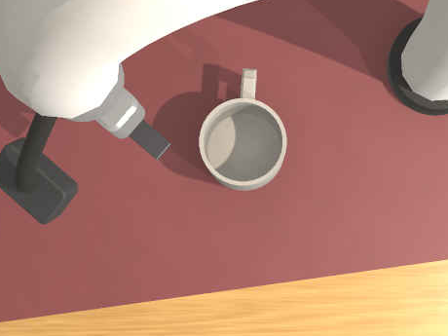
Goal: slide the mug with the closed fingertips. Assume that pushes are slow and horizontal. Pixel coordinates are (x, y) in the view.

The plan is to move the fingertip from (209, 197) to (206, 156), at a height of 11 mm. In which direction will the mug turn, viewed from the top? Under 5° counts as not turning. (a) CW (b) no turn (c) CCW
a
